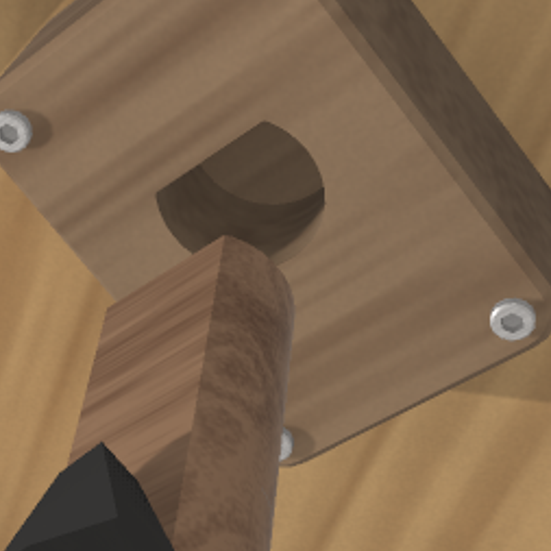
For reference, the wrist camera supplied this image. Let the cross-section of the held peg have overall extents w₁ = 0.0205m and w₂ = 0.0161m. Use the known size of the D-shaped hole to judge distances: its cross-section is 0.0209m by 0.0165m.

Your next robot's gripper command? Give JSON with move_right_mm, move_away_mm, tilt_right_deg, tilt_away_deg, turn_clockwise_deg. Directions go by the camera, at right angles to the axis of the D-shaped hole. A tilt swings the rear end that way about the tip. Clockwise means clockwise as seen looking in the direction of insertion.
{"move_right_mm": -1.1, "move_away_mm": -1.0, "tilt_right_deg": -8, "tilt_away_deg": -5, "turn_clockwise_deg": 0}
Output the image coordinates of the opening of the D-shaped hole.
(238, 195)
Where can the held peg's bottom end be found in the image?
(199, 307)
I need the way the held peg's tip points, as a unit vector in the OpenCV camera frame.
[0.18, -0.65, 0.74]
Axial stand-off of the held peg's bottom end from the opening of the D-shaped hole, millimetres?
25 mm
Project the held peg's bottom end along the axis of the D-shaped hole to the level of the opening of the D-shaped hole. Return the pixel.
(244, 205)
